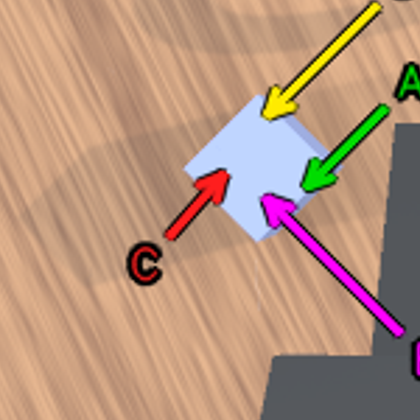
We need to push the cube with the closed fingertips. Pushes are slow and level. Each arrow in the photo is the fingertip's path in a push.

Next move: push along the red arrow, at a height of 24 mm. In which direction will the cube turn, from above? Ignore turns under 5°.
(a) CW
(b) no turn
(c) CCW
a
